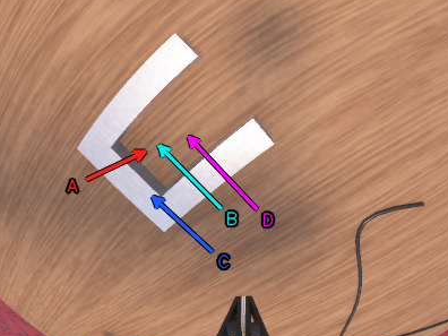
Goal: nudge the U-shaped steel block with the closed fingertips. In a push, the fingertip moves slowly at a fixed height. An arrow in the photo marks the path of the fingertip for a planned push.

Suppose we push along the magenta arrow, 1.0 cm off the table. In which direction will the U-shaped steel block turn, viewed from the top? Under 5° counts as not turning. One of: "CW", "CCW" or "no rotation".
CCW
